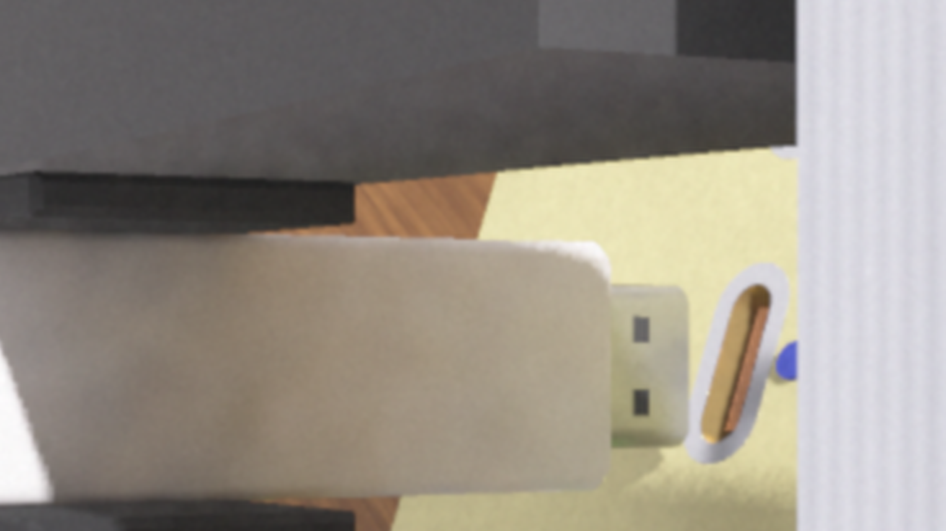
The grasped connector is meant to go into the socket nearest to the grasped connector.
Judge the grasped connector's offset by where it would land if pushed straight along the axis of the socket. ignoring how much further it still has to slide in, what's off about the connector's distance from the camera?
it's too far
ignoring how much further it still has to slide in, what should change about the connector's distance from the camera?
make it closer
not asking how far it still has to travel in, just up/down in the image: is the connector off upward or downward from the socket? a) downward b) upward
a
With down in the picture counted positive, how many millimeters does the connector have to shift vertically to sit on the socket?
-1.4 mm
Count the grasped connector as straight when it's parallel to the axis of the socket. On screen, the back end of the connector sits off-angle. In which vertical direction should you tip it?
Up
